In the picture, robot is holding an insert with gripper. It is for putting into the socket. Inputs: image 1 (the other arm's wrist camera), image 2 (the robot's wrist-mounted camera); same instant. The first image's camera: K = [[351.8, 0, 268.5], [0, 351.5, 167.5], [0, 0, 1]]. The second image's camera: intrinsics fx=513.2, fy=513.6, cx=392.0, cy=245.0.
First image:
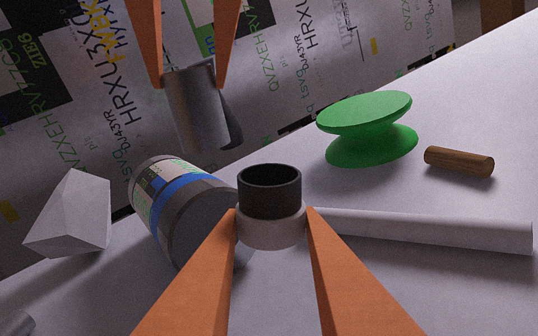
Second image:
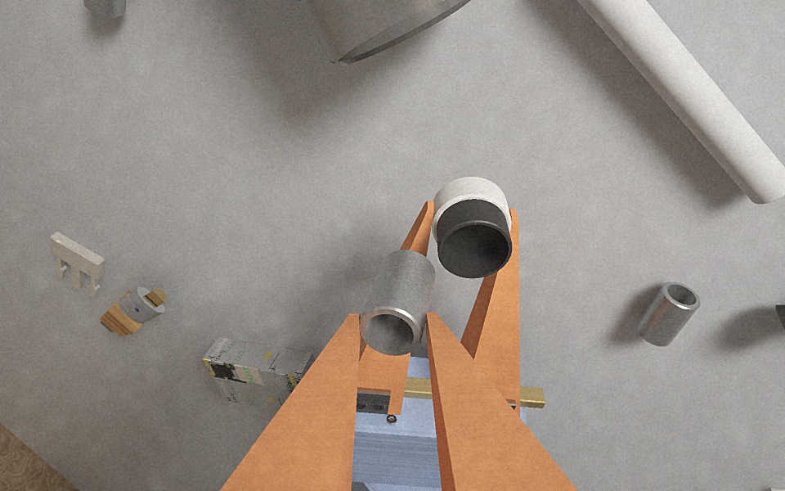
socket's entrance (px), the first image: (269, 174)
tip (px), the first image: (207, 146)
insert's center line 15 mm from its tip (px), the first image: (195, 104)
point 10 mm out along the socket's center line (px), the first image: (268, 148)
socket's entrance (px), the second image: (474, 251)
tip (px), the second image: (407, 273)
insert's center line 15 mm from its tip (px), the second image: (398, 304)
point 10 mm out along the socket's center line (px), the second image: (477, 272)
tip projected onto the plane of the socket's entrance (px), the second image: (408, 248)
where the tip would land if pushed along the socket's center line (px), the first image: (210, 177)

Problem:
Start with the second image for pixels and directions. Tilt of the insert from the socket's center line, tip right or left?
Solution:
right

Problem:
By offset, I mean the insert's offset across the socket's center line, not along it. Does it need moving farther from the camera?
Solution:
Yes.

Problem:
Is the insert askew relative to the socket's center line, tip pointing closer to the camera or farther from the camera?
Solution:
farther

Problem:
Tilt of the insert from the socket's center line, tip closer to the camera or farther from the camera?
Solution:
farther

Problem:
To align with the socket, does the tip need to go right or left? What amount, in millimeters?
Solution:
21.2 mm right
